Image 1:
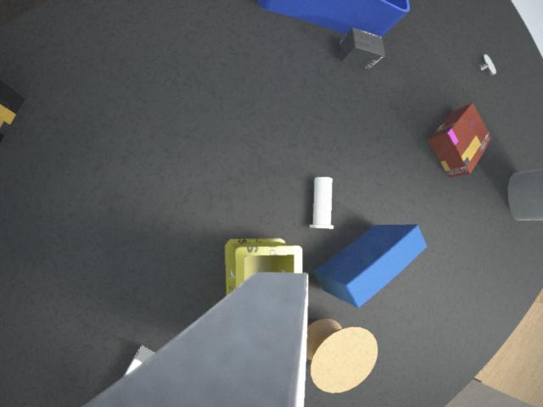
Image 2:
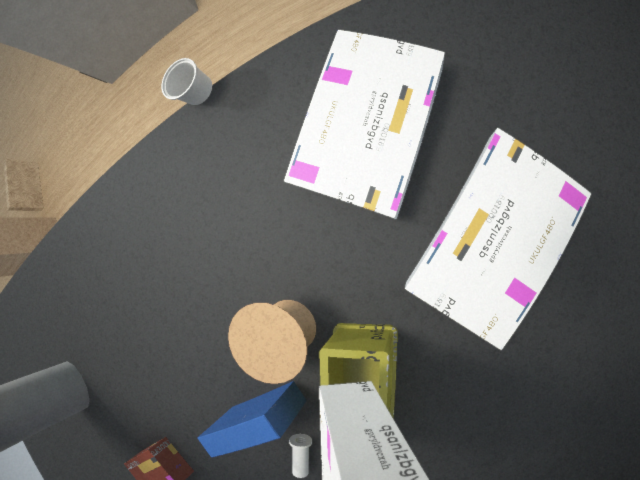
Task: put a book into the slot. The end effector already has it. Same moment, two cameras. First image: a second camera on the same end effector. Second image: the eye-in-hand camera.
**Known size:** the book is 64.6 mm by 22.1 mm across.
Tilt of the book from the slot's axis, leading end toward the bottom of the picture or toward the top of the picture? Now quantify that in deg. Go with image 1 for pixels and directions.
0 degrees
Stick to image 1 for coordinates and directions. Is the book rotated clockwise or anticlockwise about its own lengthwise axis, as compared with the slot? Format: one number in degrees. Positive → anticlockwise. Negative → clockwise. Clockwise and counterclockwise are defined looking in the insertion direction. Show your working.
Across its leading end, its midline runs from (256, 342) to (305, 344)
Matched to the slot, that would run from (256, 342) to (305, 344)
So it's rolled about 0°
=> 0
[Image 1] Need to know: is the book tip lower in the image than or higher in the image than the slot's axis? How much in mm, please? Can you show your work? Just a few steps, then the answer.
Leading end at (280, 343), slot at (269, 318)
Gap along the axis ≈ 28.2 mm
Pushed straight in, it lands at (266, 322)
Its miss has a component of 3.5 px toward the bottom of the picture
Scale that way ≈ 1.73 px/mm
Offset = 3.5 / 1.73 = 2.0 mm
=> Lower, 2.0 mm
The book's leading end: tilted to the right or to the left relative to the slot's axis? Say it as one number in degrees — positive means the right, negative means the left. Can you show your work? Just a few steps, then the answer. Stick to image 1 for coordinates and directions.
Leading end at (280, 343)
30 mm back along its center line: (271, 377)
If it were straight, that would be at (304, 376)
The difference has a component of 31.9 px to the left
At about 2.85 px/mm, that's 31.9 / 2.85 = 11.2 mm
Its back end leans asin(11.2 / 30) = 22° that way, so its leading end points to the right
=> 22
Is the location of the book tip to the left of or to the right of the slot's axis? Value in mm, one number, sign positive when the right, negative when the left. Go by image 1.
-1.9
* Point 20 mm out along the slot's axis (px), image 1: (280, 332)
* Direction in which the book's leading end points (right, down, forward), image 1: [0.14, 0.07, 0.99]
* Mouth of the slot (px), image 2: (353, 415)
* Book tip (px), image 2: (345, 443)
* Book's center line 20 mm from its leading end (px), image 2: (353, 470)
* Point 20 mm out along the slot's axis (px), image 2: (345, 436)
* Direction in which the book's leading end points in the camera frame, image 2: [-0.10, -0.03, 0.99]
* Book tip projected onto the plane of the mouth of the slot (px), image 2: (356, 413)
